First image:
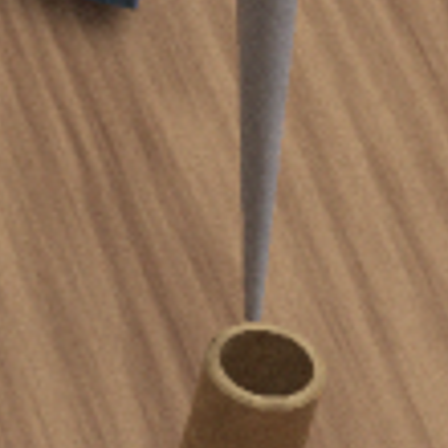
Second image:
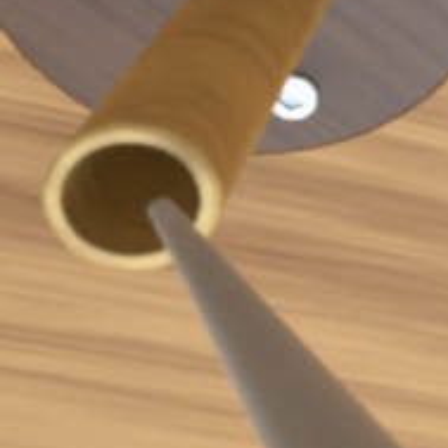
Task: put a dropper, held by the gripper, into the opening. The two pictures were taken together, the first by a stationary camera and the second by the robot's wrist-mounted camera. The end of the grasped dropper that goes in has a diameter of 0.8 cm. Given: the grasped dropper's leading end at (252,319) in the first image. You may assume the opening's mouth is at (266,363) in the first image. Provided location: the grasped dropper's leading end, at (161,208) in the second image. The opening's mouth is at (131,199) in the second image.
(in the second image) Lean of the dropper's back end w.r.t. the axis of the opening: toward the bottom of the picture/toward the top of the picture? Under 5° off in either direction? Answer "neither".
Down
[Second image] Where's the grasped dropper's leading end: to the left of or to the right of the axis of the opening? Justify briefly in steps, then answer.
Tip at (161,208), opening at (131,199)
Gap along the axis ≈ 3.7 mm
Pushed straight in, it lands at (172,189)
Its miss has a component of 42.3 px right
Scale that way ≈ 15.61 px/mm
Offset = 42.3 / 15.61 = 2.7 mm
Answer: Right
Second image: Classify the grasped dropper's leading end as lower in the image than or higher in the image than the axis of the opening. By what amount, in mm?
Higher, 0.5 mm
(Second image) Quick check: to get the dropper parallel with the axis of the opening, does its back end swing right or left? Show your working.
Tip at (161,208)
30 mm back along its center line: (308,421)
If it were straight, that would be at (38,411)
The difference has a component of 246.7 px right
At about 20.04 px/mm, that's 246.7 / 20.04 = 12.3 mm
Its back end leans asin(12.3 / 30) = 24° that way, so its tip points left
Answer: Left
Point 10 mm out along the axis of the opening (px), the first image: (288,288)
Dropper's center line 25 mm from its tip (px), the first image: (264,62)
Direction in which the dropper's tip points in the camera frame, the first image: [0.04, 0.93, 0.37]
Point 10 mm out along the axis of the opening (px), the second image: (96,254)
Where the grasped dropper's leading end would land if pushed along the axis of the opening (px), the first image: (244,346)
